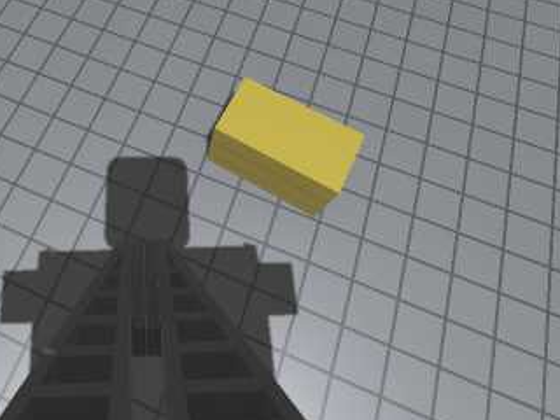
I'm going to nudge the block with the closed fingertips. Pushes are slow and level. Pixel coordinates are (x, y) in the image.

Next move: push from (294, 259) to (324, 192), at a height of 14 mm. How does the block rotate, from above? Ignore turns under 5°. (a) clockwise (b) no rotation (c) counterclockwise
c
